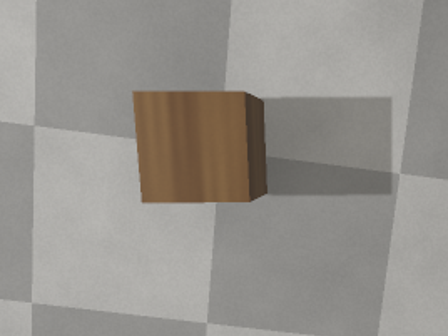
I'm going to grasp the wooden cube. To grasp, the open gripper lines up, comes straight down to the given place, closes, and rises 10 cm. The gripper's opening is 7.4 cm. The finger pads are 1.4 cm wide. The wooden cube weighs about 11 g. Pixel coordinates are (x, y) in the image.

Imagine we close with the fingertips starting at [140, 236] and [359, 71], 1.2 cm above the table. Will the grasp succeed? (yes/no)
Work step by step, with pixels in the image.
Way in: clear.
The fingers overlap it by 1.4 cm from their tips.
Width at the pads: 3.3 cm
Once gripped, the pads press on it about 15° from head-on.
Weight: about 11 g
Center of mass: [207, 147], 0.7 cm horizontally from the middle of where it's gripped
The pads can hold that.
Answer: yes
